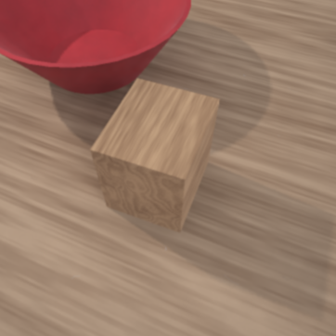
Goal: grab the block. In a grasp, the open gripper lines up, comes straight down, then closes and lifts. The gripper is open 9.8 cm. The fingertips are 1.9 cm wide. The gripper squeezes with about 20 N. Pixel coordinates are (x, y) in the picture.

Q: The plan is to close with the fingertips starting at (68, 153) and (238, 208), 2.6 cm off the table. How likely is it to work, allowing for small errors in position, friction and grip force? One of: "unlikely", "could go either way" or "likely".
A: likely
